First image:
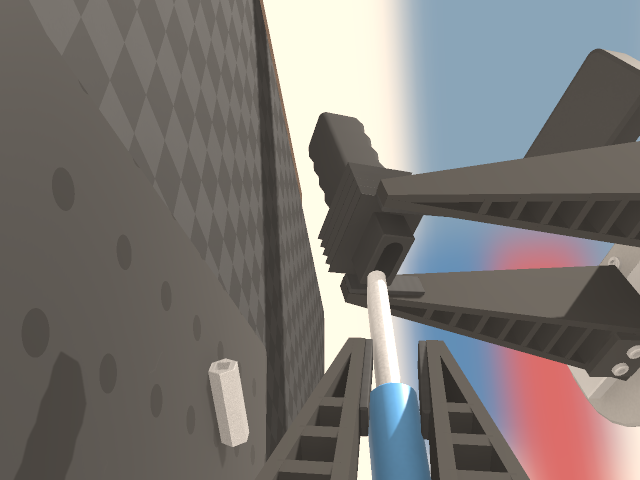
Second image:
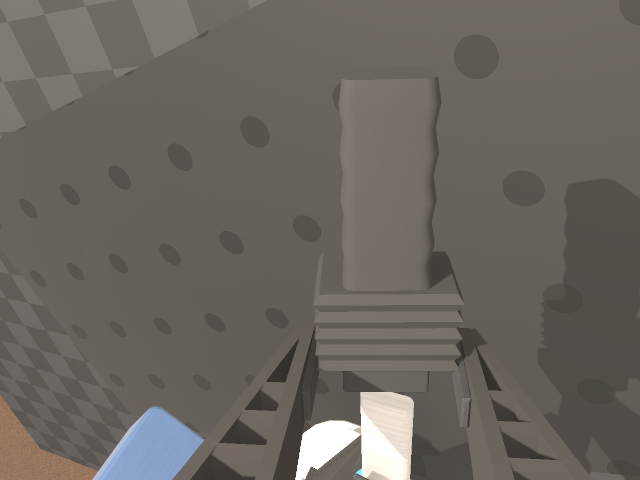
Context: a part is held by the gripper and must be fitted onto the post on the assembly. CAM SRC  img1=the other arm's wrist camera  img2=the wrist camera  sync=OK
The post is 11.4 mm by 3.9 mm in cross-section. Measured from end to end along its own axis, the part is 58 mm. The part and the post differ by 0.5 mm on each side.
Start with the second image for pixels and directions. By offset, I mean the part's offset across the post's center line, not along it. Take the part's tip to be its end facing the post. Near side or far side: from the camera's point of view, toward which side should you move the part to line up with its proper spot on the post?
Far side
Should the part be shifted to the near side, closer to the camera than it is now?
No
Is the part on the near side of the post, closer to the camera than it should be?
Yes
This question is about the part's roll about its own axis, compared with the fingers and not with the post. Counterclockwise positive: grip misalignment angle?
+3°
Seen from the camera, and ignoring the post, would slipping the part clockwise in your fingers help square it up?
Yes
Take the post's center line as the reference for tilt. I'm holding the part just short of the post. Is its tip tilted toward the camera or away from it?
Toward the camera.
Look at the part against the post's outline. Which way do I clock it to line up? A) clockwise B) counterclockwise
A
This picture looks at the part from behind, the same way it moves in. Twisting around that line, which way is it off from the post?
Counterclockwise.
